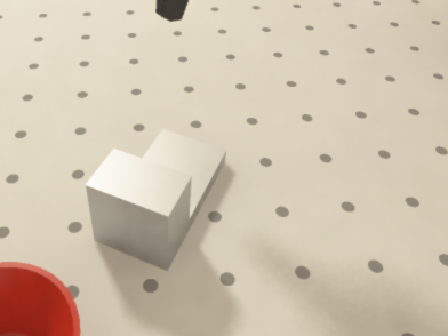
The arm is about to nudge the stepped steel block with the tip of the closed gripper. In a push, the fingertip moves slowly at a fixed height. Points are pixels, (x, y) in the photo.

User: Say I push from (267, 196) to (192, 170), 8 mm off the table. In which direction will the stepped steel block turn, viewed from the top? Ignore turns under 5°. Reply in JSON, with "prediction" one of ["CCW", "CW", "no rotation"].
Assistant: {"prediction": "CCW"}
